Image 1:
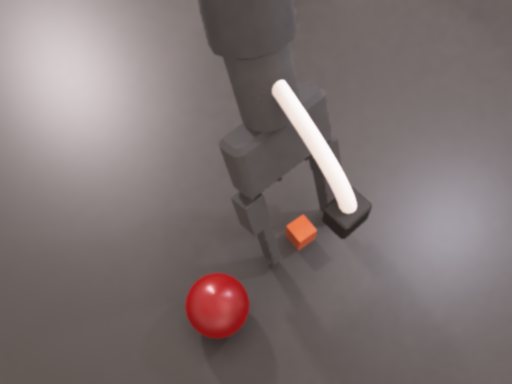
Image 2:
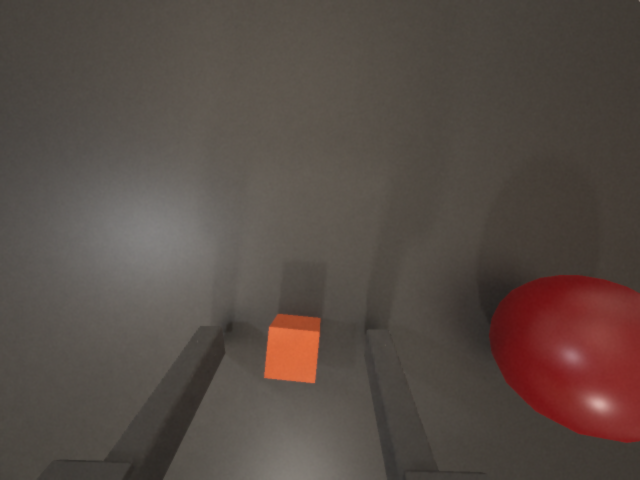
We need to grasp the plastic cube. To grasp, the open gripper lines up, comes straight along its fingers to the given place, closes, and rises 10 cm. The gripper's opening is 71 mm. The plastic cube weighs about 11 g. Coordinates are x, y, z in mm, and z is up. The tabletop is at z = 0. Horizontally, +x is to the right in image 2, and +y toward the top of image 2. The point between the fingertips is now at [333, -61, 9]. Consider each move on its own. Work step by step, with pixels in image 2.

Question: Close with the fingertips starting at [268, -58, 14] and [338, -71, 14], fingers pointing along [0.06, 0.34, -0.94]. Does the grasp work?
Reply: Open fingertips: [162, 336] and [304, 365]
Their height above the table: 14 mm
Way in: a finger hits the plastic cube at [303, 381].
Answer: No.

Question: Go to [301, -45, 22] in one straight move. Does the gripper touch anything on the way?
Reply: Path of the gripper's tip: [294, 341] to [222, 315]
Height above the table: 9 mm to 22 mm
After 28 mm, a finger hits the plastic cube at [318, 328].
Answer: Yes.
